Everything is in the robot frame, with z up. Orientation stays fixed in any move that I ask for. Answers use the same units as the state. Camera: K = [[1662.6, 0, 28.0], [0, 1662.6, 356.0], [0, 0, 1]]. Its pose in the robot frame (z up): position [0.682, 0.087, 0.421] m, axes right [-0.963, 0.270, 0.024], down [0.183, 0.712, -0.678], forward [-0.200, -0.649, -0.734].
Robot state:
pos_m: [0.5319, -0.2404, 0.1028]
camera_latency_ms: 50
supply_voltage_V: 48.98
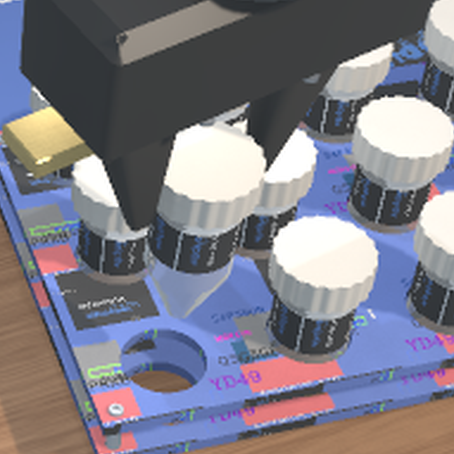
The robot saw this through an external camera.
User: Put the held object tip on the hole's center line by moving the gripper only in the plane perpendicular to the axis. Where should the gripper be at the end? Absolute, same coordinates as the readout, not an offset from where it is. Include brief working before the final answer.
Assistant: Now at [0.5319, -0.2404, 0.1028]
Move by [0.0014, -0.0029, 0.0000]
x: 0.5319 + 0.0014 = 0.5333
y: -0.2404 - 0.0029 = -0.2433
z: 0.1028 + 0.0000 = 0.1028
Answer: [0.5333, -0.2433, 0.1028]
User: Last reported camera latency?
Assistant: 50 ms
